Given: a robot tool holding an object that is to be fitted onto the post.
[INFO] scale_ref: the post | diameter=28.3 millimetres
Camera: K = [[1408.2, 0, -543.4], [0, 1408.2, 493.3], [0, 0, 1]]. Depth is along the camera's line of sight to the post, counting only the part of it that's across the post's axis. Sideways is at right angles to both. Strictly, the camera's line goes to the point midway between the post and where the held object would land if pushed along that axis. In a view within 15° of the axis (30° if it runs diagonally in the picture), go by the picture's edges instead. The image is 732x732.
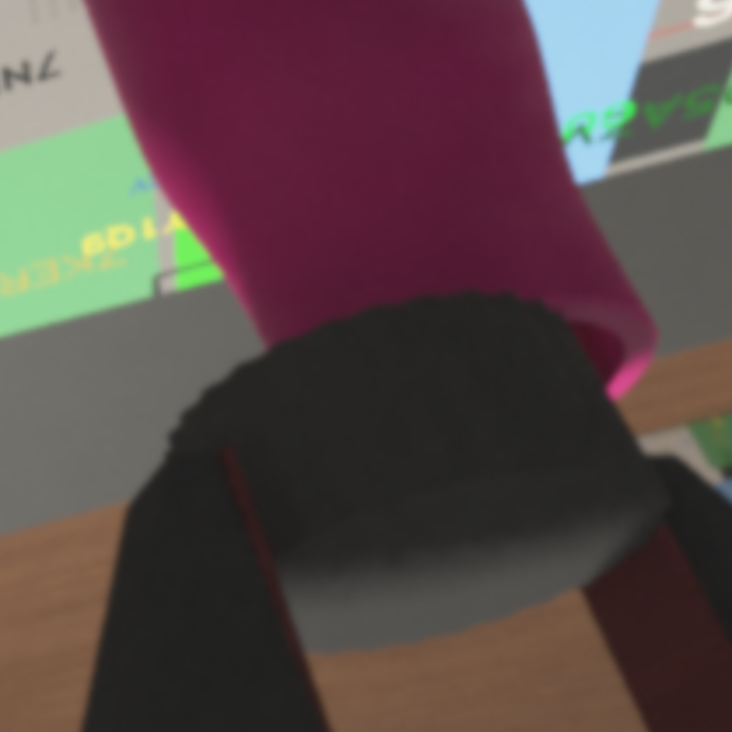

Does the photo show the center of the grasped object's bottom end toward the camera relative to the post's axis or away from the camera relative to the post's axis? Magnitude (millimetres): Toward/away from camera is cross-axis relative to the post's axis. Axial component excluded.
toward, 7 mm
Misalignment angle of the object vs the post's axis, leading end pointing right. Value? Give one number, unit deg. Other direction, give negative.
-2
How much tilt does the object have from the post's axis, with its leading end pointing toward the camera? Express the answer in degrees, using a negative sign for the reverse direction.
2
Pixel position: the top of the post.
[473, 398]
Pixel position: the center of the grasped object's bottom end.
[356, 406]
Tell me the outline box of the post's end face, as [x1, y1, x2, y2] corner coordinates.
[311, 305, 652, 476]
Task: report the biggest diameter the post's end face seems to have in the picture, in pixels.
356 px
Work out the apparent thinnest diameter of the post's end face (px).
137 px
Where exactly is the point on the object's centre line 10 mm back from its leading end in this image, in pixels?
[400, 498]
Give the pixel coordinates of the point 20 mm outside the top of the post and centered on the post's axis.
[566, 589]
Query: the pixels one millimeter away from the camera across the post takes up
5.0
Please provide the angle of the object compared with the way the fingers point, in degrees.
3°
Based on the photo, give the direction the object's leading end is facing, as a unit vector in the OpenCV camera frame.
[-0.06, -0.85, 0.52]
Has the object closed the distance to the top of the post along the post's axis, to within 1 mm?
yes
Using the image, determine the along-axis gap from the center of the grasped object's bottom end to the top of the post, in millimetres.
1 mm
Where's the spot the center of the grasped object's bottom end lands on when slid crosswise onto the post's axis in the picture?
[477, 405]
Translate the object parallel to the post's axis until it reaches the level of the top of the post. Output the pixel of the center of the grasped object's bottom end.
[353, 399]
